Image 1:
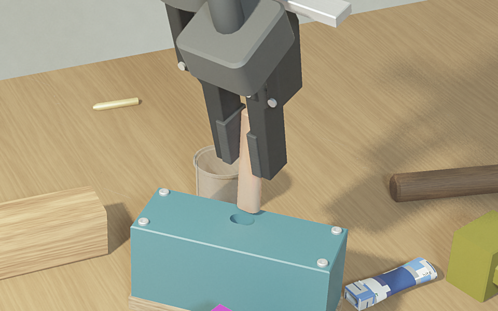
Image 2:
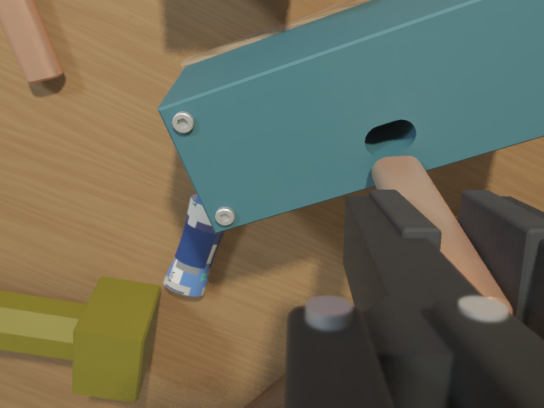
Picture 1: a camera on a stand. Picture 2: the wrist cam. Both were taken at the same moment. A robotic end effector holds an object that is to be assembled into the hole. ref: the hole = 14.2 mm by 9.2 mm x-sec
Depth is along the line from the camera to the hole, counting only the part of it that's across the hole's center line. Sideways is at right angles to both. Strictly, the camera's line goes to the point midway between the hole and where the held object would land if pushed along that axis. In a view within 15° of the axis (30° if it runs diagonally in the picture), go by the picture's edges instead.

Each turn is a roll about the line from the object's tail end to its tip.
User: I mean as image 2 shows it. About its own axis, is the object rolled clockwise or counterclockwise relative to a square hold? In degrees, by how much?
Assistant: Counterclockwise, 4 deg
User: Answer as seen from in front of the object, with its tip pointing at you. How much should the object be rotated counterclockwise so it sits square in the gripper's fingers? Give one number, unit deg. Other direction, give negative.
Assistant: +4
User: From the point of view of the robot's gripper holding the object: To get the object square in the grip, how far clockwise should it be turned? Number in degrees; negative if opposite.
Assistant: +4
